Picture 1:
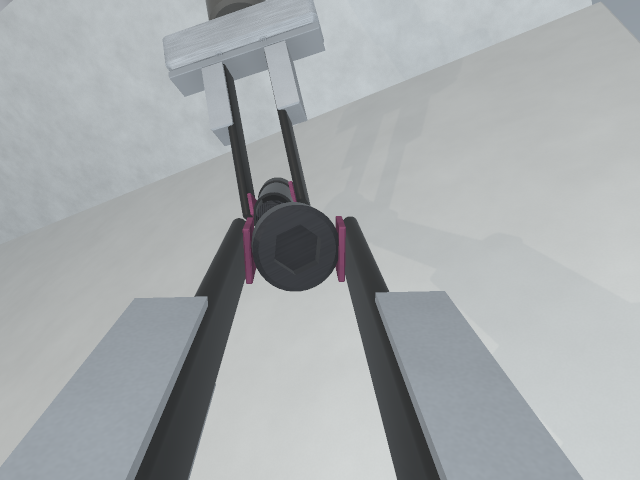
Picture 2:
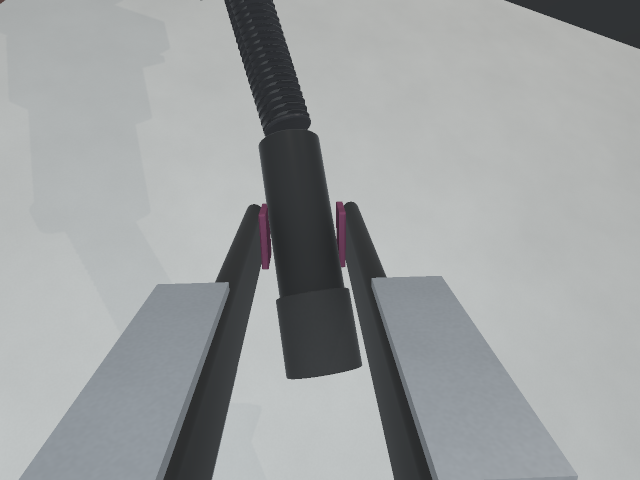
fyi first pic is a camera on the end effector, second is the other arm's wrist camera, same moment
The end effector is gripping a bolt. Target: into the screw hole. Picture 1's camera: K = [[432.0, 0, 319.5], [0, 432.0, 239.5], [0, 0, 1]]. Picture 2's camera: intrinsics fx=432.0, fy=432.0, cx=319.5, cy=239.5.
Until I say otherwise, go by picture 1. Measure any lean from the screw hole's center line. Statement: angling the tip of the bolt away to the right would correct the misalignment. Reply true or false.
true

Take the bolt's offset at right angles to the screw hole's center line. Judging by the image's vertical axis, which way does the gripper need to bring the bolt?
Up

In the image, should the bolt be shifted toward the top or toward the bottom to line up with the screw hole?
Toward the top

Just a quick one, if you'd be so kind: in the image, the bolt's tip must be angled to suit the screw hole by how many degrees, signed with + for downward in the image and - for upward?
-3°

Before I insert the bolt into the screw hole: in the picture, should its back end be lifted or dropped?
Dropped

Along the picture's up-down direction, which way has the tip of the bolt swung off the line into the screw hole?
Downward
